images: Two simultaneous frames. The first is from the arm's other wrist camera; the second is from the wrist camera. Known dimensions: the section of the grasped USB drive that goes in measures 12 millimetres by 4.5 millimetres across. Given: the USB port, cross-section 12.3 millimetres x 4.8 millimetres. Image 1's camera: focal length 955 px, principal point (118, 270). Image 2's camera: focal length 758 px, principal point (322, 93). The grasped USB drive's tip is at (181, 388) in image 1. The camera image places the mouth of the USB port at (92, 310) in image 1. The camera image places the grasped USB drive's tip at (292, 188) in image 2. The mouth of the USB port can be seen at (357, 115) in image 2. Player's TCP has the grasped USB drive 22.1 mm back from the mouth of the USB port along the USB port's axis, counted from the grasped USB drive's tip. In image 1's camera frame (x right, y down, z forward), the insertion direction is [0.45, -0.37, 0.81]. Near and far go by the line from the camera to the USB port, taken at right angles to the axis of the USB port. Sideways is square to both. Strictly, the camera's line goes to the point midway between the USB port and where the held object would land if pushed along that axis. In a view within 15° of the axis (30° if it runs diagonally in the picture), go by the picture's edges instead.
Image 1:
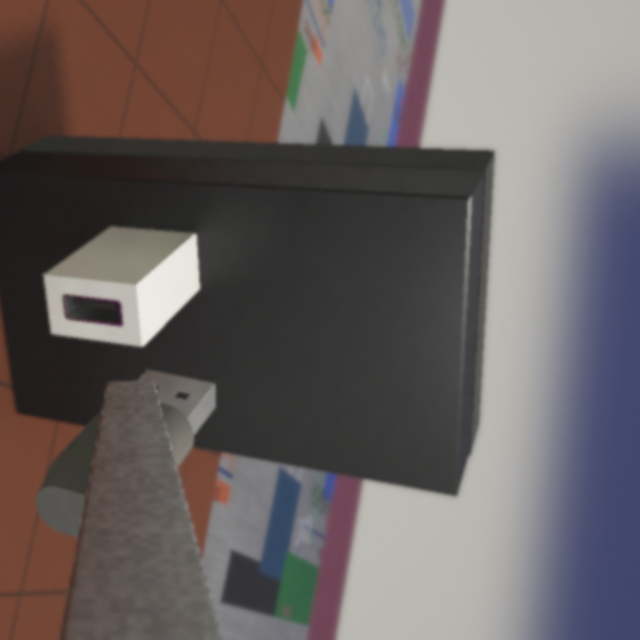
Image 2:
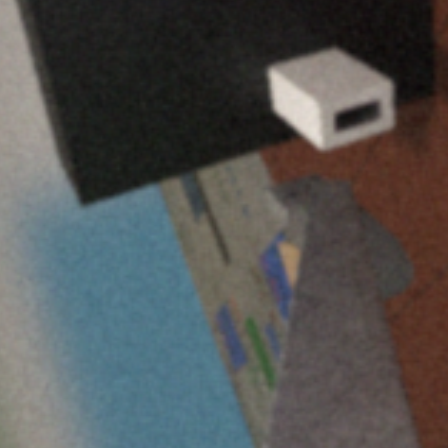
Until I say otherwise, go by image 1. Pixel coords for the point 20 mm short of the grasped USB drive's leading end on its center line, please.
(126, 452)

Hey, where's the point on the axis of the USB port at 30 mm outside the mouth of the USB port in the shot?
(8, 381)

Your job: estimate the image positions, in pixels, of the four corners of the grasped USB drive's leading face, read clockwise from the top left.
(147, 368), (216, 383), (215, 407), (148, 392)

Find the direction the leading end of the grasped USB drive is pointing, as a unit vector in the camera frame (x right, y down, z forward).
[0.45, -0.37, 0.81]

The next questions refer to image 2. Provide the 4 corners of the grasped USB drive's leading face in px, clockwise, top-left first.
(264, 187), (317, 171), (318, 190), (265, 206)

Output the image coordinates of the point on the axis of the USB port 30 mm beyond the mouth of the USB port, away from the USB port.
(428, 166)

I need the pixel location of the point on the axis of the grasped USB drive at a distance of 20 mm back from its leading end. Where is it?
(338, 236)

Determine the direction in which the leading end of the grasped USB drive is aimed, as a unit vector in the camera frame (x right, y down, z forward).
[-0.46, -0.33, 0.82]

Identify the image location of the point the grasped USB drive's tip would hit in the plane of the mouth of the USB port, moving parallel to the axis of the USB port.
(250, 147)

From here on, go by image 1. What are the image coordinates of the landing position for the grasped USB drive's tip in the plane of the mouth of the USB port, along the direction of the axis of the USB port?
(229, 331)

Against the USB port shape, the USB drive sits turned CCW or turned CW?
CW

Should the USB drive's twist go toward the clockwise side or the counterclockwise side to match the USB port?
counterclockwise

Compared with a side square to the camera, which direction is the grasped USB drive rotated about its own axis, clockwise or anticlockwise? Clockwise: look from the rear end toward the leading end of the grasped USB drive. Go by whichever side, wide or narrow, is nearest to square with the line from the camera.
anticlockwise

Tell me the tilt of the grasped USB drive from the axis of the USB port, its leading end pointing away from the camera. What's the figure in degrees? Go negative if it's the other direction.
0

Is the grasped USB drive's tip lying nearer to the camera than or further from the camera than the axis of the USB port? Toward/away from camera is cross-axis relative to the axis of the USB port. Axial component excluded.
nearer

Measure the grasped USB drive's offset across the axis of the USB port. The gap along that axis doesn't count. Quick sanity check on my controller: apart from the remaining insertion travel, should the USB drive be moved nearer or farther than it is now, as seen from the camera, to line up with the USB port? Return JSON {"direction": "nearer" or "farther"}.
{"direction": "farther"}

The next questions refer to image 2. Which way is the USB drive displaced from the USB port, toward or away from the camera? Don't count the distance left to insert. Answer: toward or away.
toward

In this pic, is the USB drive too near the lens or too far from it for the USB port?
Too near
